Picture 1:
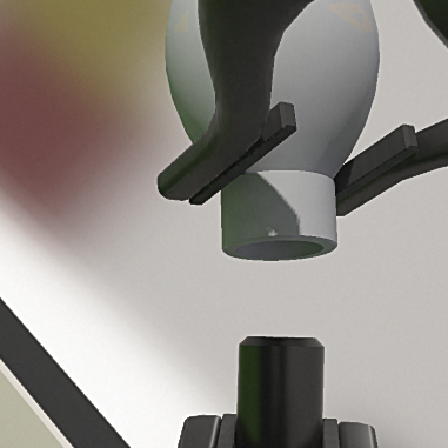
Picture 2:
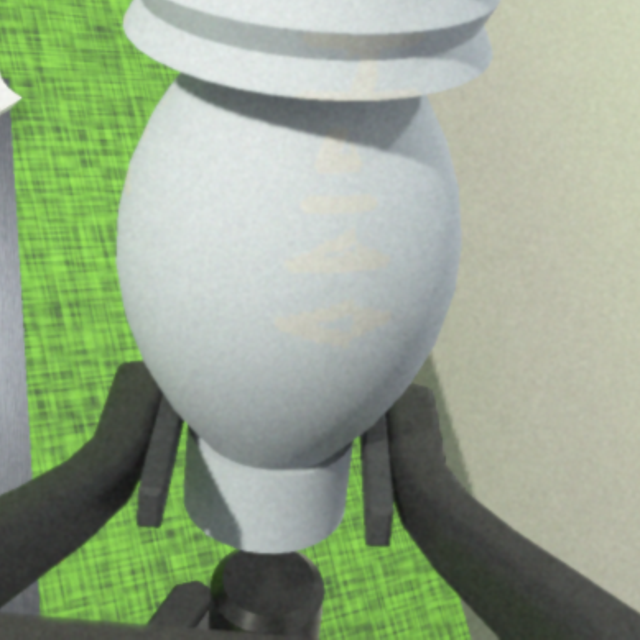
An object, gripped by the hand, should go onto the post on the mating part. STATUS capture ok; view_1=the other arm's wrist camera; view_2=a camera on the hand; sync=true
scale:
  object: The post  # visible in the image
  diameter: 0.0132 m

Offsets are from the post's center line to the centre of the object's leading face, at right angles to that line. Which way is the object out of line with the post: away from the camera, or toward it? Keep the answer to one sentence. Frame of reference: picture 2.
It is out of line toward the camera.
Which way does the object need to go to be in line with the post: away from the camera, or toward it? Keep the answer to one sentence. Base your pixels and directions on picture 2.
It needs to go away from the camera.
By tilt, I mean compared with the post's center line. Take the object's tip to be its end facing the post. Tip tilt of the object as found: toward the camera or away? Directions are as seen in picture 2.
As found, the tip is tilted 8° toward the camera.
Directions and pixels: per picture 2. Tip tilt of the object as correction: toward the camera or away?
As correction, the tip should be tilted 8° away from the camera.
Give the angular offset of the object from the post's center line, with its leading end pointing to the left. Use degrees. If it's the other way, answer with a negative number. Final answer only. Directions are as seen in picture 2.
0
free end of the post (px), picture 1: (281, 336)
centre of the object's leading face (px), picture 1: (280, 249)
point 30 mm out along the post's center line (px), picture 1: (287, 144)
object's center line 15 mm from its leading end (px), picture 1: (276, 156)
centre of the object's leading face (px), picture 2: (264, 500)
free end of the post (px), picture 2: (268, 578)
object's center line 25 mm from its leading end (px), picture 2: (282, 302)
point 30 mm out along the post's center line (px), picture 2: (286, 380)
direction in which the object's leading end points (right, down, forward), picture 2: [-0.08, 0.91, 0.40]
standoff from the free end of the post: 13.3 mm
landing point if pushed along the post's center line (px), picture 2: (257, 583)
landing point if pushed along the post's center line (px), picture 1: (277, 336)
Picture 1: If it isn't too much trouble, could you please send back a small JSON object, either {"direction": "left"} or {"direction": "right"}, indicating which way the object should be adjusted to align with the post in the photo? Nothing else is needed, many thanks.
{"direction": "right"}
